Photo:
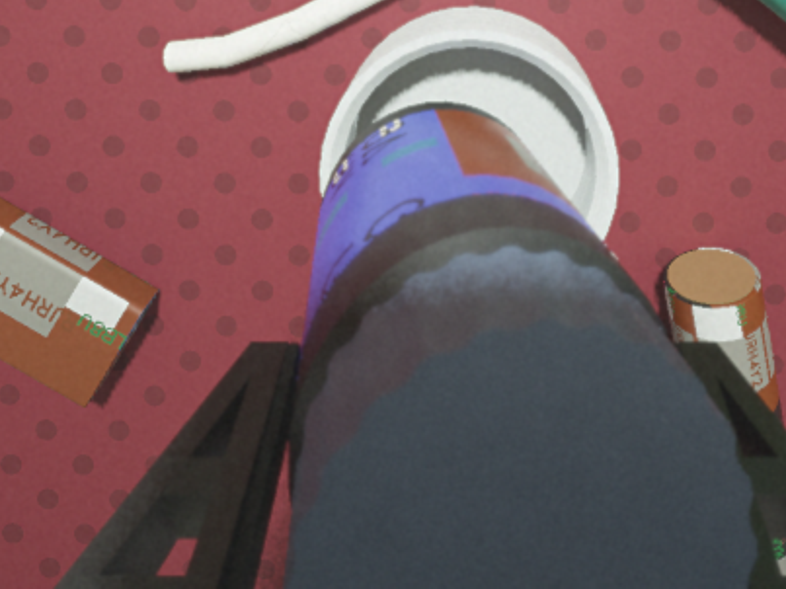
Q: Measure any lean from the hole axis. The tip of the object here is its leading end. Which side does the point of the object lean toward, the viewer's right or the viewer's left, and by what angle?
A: The viewer's left, 10°
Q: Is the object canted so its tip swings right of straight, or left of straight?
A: Left
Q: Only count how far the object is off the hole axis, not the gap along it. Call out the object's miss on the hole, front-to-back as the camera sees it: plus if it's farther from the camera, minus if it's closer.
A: +3 mm
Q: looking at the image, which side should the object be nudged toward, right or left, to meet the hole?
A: right
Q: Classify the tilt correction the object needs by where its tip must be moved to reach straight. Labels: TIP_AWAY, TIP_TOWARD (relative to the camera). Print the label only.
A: TIP_TOWARD
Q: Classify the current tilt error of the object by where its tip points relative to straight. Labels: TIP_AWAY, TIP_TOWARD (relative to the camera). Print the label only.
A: TIP_AWAY
